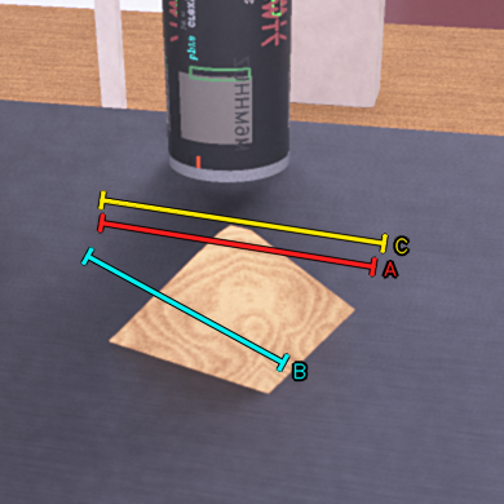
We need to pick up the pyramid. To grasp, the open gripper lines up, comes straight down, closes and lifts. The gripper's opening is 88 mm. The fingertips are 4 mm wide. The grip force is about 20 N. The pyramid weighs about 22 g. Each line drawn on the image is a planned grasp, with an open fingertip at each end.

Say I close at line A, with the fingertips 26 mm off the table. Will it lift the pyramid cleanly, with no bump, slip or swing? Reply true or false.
false
